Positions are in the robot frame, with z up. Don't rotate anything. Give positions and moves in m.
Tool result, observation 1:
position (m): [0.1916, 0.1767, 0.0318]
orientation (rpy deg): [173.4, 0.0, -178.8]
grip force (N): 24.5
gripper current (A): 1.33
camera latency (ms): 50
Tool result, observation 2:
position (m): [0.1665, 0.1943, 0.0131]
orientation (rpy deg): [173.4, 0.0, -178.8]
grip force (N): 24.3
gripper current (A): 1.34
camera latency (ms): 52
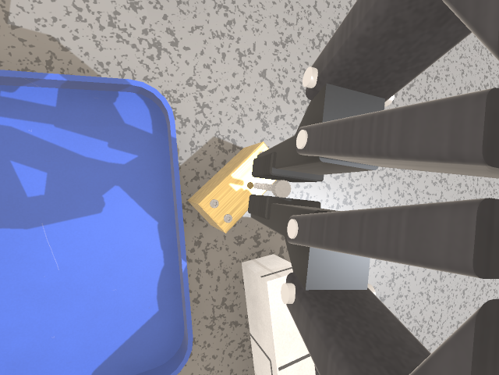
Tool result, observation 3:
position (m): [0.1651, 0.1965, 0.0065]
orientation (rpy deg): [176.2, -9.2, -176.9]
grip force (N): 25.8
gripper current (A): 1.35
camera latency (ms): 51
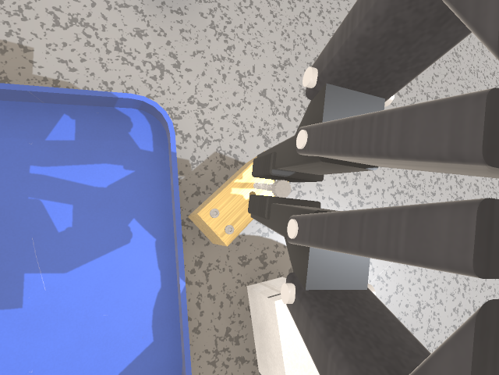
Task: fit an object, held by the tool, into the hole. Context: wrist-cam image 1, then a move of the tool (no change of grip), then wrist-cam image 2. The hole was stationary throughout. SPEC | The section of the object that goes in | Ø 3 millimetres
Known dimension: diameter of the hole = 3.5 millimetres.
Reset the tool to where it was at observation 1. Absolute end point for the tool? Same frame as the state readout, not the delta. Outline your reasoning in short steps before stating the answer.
Now at [0.1651, 0.1965, 0.0065]
Move by [0.0265, -0.0198, 0.0253]
x: 0.1651 + 0.0265 = 0.1916
y: 0.1965 - 0.0198 = 0.1767
z: 0.0065 + 0.0253 = 0.0318
=> [0.1916, 0.1767, 0.0318]
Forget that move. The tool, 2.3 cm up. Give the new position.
[0.1651, 0.1965, 0.0295]
